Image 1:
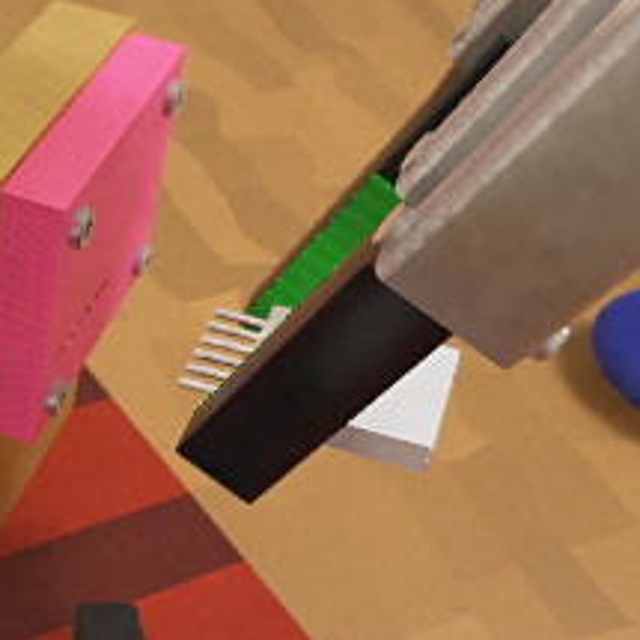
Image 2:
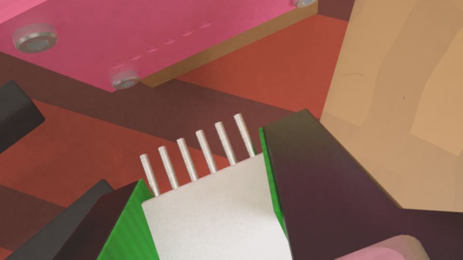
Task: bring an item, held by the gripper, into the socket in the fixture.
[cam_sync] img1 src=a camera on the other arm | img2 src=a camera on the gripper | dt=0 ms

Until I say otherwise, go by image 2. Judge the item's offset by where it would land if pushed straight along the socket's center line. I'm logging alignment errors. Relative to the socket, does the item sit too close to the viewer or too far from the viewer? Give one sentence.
It sits too close to the viewer.

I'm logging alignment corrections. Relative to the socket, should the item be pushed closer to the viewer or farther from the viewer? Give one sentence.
It should be pushed farther from the viewer.

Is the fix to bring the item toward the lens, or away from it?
Away from the lens, 2.2 mm.

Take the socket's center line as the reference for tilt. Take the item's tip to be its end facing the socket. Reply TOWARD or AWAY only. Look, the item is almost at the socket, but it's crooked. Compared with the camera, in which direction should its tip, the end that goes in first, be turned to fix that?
TOWARD

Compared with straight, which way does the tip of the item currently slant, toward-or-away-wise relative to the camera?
Away from the camera

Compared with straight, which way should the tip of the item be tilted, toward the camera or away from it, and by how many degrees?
Toward the camera, 4°

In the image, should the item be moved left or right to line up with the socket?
Right

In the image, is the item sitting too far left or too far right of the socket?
Left

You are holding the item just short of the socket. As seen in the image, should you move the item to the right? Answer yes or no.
Yes
